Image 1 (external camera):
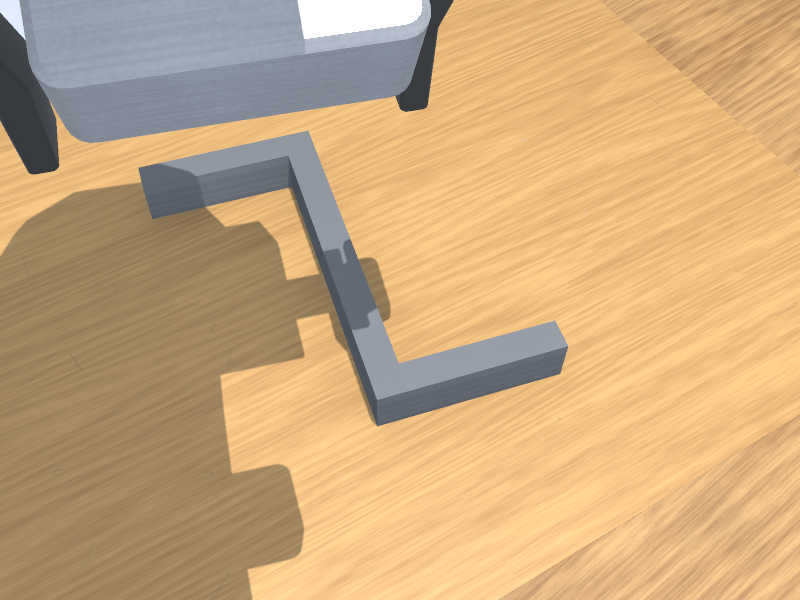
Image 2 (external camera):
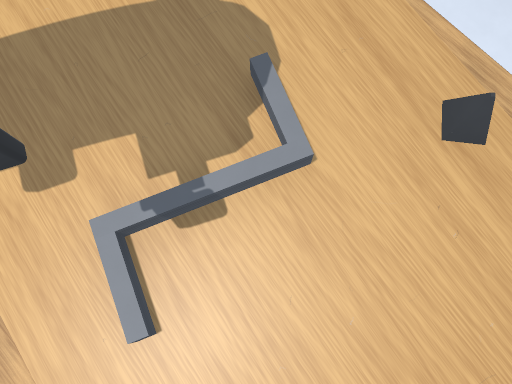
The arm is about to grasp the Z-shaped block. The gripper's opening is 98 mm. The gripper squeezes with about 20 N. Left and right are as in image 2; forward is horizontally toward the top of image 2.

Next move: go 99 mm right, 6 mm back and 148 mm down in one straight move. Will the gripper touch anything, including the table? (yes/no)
no
